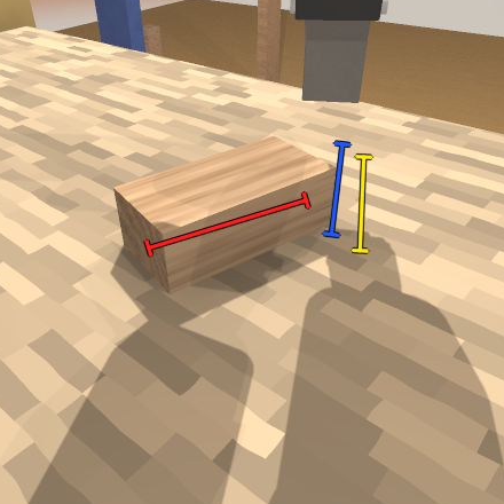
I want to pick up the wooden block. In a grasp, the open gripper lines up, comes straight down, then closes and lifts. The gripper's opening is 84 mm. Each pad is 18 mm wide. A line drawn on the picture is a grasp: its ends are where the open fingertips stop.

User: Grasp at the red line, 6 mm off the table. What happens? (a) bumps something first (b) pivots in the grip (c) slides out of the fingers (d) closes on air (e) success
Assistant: a
